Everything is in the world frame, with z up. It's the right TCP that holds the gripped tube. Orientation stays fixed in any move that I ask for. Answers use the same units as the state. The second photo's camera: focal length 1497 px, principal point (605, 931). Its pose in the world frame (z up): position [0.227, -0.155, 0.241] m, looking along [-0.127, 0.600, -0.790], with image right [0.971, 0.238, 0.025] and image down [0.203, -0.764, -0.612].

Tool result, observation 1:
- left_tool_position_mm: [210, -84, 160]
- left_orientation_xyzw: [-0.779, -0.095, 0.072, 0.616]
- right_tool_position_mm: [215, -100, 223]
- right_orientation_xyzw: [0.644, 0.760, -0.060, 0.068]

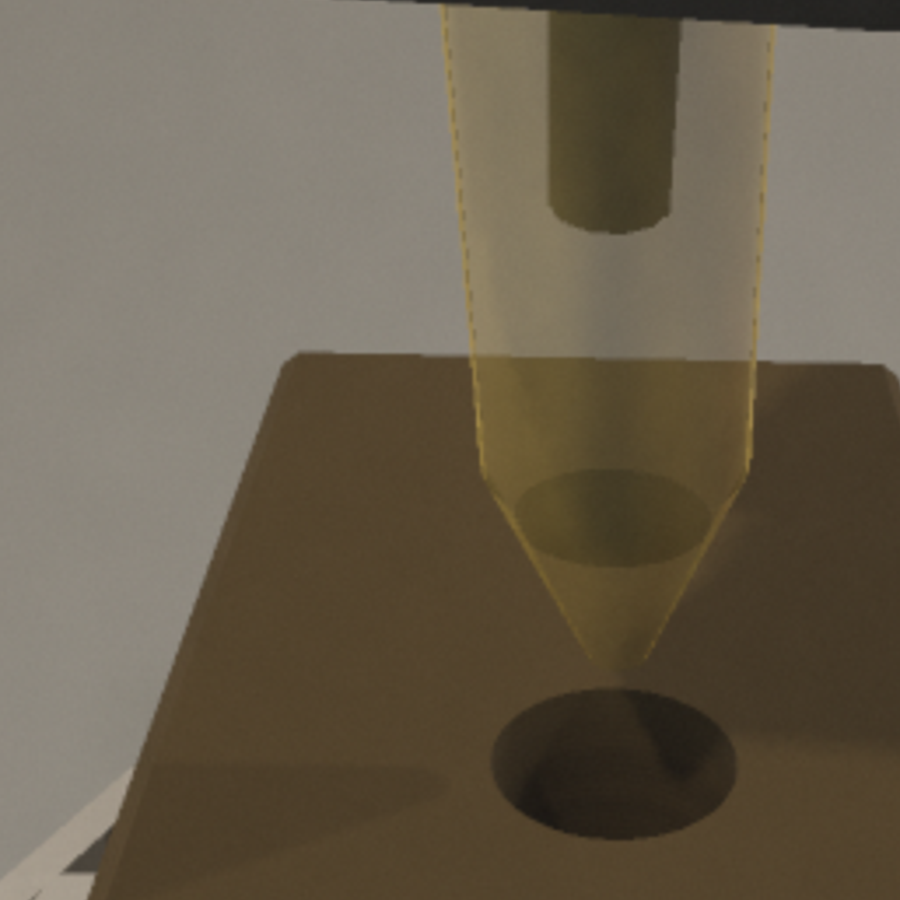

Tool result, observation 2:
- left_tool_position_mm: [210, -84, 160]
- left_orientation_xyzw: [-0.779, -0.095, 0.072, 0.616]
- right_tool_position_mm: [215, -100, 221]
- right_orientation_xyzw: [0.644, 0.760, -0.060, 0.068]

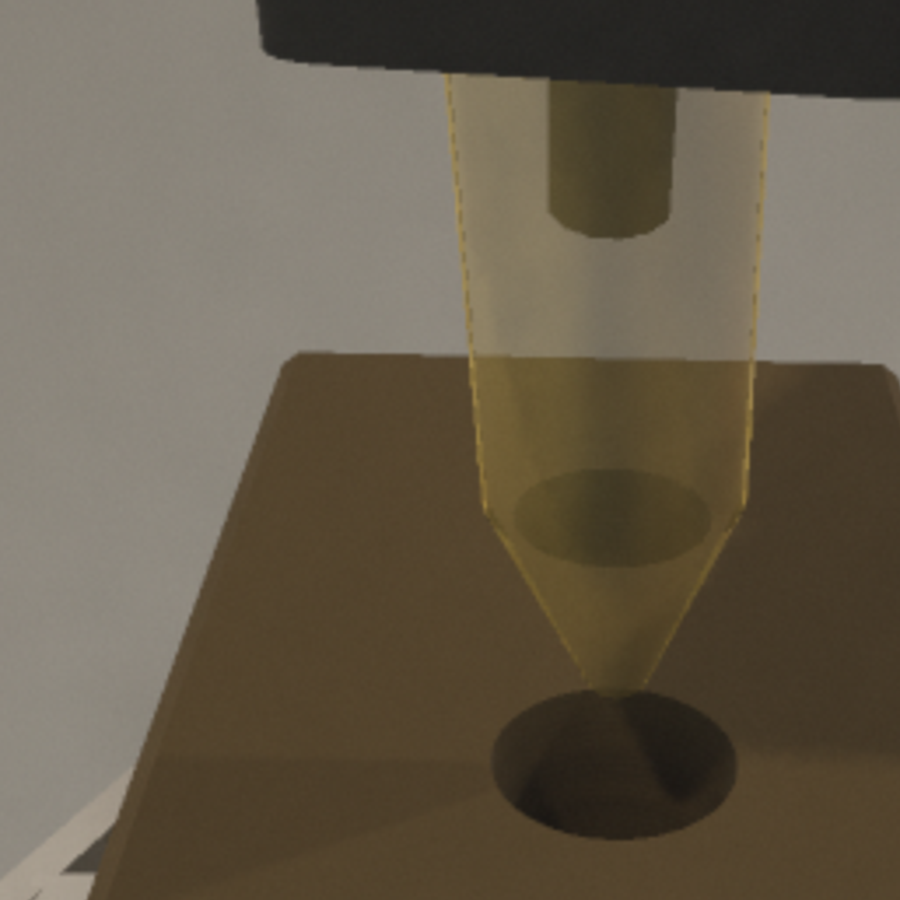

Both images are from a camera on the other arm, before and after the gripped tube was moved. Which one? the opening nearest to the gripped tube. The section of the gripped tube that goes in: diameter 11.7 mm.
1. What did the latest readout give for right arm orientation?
[0.644, 0.760, -0.060, 0.068]

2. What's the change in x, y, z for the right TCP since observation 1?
[0, 0, -2]

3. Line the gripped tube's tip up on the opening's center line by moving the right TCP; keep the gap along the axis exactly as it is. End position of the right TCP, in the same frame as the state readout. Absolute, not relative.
[215, -100, 221]
